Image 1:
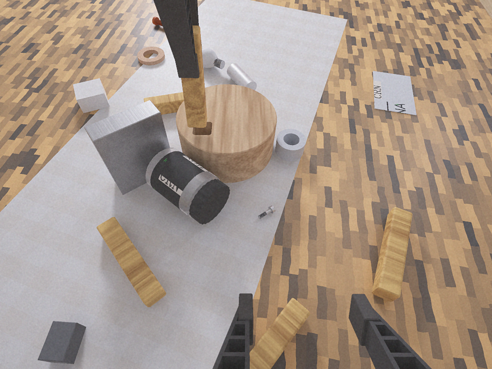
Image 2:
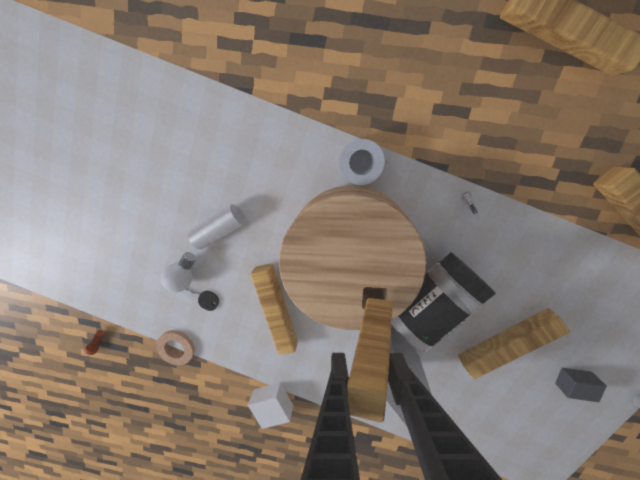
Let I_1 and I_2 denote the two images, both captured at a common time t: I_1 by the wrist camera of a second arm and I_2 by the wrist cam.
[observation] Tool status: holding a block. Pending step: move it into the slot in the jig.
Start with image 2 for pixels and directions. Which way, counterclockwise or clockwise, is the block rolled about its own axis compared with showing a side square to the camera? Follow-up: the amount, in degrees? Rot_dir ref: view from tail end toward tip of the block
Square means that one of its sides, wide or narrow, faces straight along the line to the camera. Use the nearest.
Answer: counterclockwise, 3 degrees
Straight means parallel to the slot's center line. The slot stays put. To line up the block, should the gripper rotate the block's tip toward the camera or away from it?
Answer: Rotate the tip 2° toward the camera.
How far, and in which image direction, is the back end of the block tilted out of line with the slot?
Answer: 9° to the left
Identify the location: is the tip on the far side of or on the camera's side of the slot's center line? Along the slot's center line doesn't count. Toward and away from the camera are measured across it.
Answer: far side
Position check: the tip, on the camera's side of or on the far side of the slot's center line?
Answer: far side
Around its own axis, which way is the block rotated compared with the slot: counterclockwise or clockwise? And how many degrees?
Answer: 0 degrees
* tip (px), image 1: (197, 122)
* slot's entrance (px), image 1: (202, 128)
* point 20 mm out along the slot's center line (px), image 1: (200, 113)
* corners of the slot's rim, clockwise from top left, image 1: (193, 121), (212, 121), (211, 135), (192, 134)
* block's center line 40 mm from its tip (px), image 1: (193, 84)
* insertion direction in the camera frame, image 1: [-0.03, 0.57, 0.82]
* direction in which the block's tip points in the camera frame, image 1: [-0.03, 0.70, 0.72]
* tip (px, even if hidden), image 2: (379, 310)
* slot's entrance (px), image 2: (375, 299)
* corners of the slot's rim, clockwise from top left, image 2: (363, 286), (389, 288), (387, 311), (361, 309)
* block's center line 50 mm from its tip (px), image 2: (372, 354)
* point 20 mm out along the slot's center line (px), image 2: (377, 313)
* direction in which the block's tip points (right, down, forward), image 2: [0.28, -0.30, 0.91]
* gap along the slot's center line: 10 mm
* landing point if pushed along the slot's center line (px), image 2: (377, 303)
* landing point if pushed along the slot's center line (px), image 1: (198, 129)
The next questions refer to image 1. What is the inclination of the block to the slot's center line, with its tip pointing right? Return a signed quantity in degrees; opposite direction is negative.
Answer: -2
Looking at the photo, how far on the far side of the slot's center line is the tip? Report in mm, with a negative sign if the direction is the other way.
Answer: -1
